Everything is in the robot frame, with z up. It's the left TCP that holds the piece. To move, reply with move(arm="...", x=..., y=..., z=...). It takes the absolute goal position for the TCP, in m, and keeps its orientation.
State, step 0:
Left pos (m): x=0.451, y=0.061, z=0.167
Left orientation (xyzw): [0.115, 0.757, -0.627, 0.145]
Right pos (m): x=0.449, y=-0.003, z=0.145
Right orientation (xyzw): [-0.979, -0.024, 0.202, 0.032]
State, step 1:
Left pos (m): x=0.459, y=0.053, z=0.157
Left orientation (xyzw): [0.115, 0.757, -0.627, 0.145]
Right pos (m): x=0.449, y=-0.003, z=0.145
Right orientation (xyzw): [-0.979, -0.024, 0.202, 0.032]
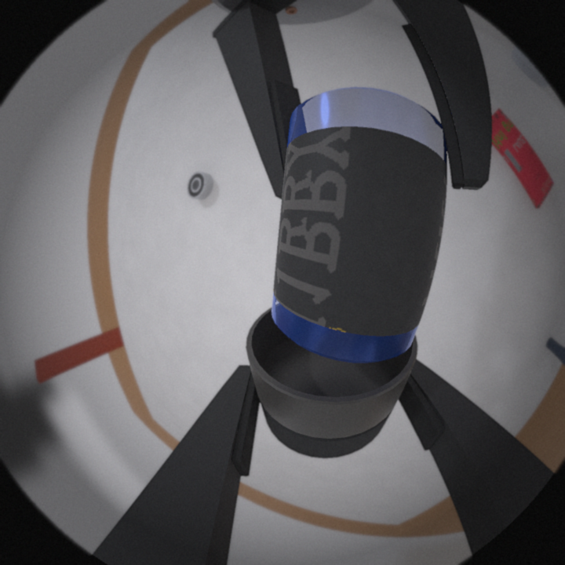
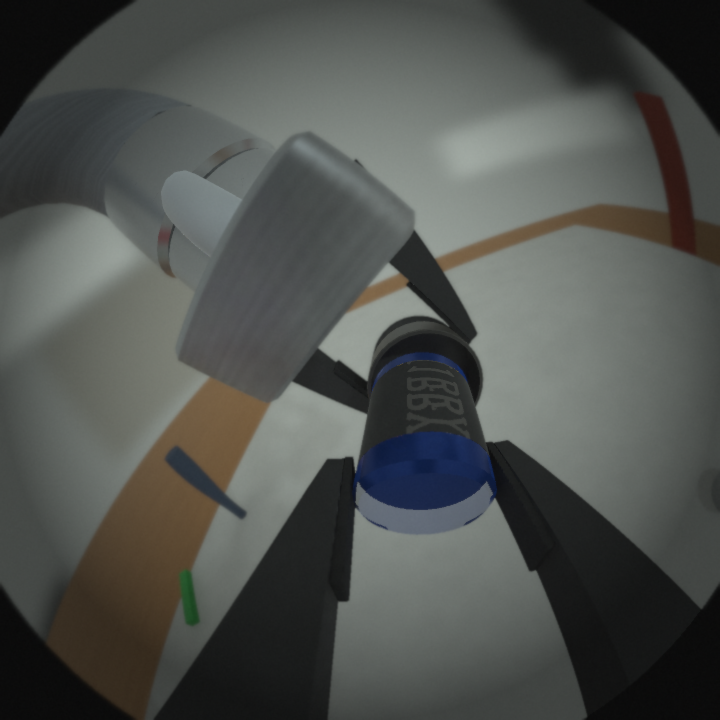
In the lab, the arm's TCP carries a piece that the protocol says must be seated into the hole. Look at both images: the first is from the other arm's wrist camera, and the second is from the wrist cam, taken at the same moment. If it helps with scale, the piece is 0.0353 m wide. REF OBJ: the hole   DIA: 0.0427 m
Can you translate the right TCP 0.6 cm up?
move(arm="right", x=0.449, y=-0.003, z=0.151)
